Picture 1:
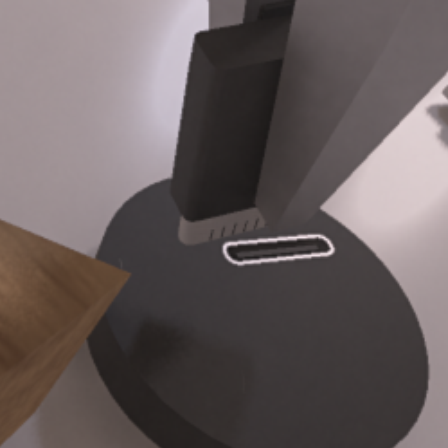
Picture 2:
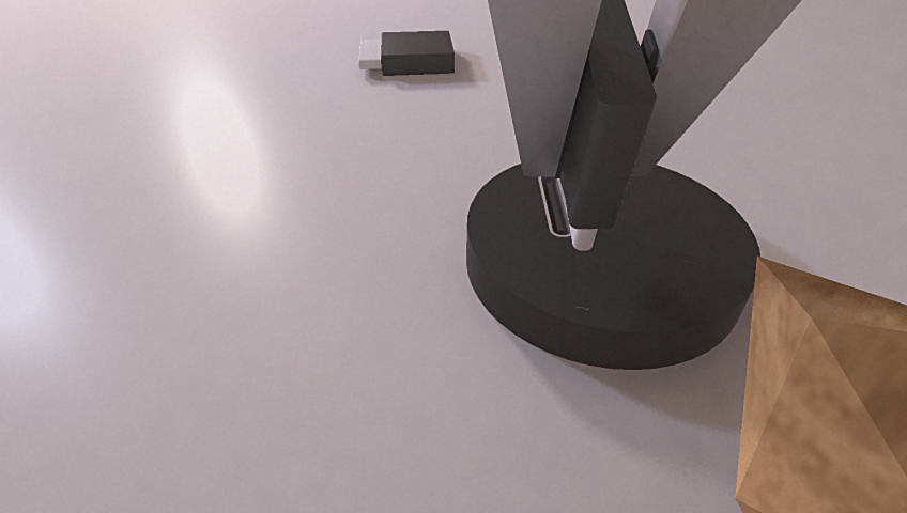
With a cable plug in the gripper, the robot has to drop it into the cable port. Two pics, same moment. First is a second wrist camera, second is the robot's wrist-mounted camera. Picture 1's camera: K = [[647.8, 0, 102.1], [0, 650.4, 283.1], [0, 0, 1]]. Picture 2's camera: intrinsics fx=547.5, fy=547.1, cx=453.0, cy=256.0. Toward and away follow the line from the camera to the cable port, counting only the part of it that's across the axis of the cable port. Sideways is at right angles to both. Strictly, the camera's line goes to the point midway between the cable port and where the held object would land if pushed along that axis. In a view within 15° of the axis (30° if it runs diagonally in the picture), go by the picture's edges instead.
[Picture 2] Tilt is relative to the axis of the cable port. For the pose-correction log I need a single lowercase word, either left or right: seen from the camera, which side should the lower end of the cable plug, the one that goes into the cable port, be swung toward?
right

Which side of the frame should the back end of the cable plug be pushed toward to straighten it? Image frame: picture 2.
Left

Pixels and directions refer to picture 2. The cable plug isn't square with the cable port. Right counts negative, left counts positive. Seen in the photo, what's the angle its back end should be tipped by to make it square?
1.6°

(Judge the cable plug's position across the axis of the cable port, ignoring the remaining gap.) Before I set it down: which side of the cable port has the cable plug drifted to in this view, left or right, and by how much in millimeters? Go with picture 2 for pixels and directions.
Right, 5 millimeters

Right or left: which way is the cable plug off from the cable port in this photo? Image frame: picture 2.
It's off to the right.

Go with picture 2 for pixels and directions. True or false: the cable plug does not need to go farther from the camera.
False

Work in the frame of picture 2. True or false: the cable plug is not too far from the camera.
True

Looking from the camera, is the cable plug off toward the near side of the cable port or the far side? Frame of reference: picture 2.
Near side

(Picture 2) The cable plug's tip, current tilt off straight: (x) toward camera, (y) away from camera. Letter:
y

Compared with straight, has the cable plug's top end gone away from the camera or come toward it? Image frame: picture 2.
Toward
